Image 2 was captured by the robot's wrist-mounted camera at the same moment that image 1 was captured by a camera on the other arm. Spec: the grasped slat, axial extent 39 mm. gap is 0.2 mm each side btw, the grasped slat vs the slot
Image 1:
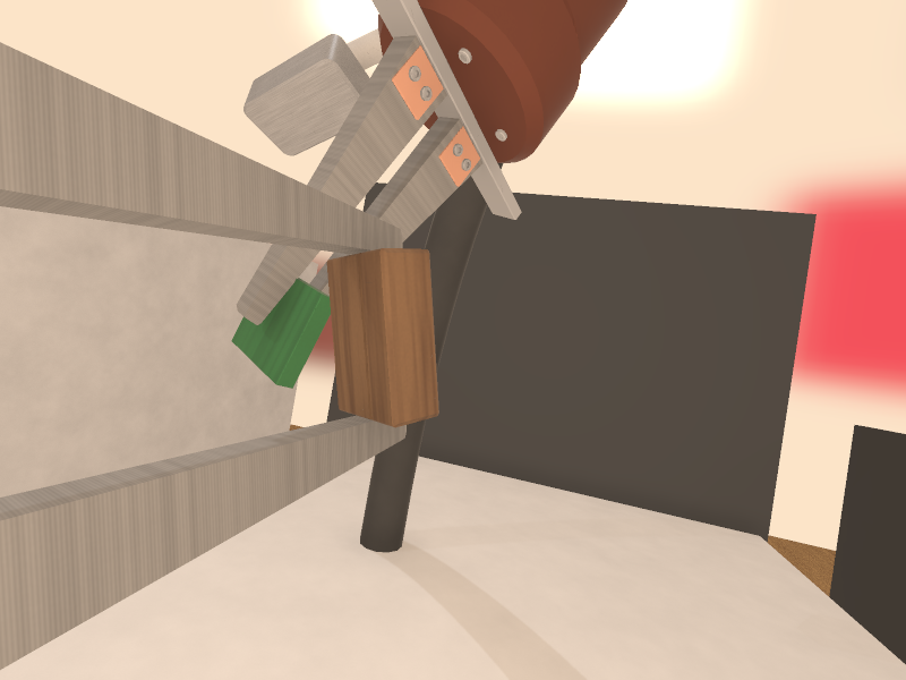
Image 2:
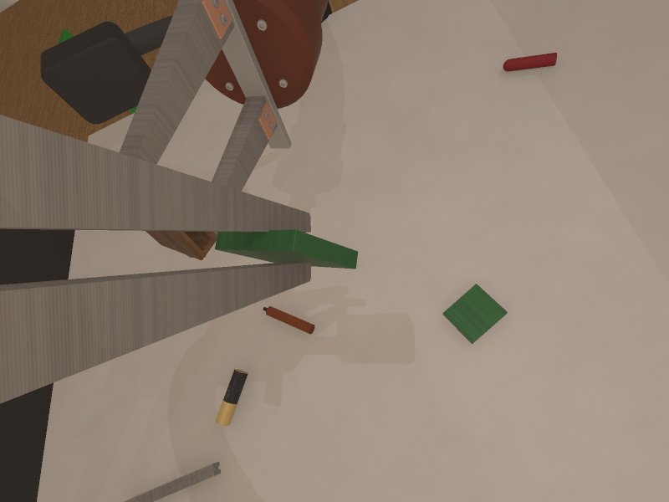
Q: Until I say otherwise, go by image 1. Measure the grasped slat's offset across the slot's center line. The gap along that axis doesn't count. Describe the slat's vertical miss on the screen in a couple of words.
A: Too far down

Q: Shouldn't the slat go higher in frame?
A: Yes

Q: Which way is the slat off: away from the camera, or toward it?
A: away

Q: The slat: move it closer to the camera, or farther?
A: Closer

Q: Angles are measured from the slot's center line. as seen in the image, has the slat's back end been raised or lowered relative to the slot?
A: it's been raised.

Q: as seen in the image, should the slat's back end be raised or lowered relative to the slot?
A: it should be lowered.

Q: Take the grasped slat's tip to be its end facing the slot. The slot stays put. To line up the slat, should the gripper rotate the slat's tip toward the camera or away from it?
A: Rotate the tip 8° toward the camera.

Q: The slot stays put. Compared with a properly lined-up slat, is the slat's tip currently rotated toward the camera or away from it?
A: The tip is rotated 8° away from the camera.

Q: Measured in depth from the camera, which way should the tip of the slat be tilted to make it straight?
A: Toward the camera
